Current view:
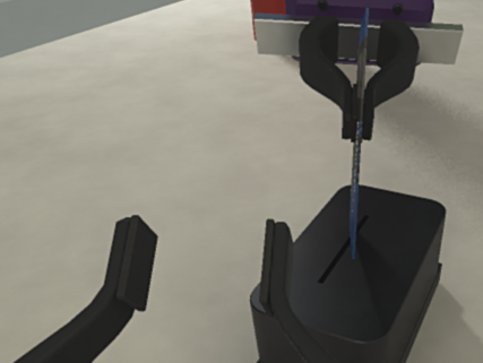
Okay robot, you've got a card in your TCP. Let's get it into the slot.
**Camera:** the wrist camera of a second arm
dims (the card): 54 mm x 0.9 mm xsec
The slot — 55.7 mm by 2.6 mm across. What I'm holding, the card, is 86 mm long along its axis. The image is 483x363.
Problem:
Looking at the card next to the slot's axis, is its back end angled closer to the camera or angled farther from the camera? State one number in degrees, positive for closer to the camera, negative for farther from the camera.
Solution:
-19

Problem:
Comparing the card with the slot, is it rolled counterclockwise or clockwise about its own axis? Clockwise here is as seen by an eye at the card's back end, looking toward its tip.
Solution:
Counterclockwise

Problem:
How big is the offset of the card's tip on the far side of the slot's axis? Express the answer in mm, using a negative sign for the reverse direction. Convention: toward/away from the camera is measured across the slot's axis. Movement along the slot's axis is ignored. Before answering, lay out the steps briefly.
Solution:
Tip at [351, 239], slot at [345, 246]
Gap along the axis ≈ 9.0 mm
Pushed straight in, it lands at [351, 255]
Its miss has a component of 9.2 px closer to the camera
Scale that way ≈ 1.34 px/mm
Offset = 9.2 / 1.34 = 6.9 mm
=> -6.9
